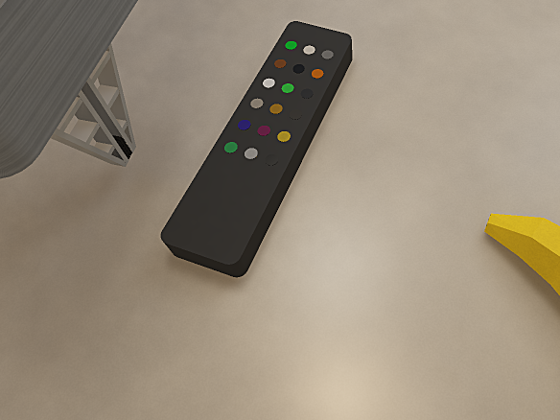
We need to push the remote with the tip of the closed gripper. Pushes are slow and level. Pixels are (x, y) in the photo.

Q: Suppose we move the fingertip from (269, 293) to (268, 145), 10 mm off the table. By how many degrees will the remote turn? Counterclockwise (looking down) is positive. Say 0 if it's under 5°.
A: -11
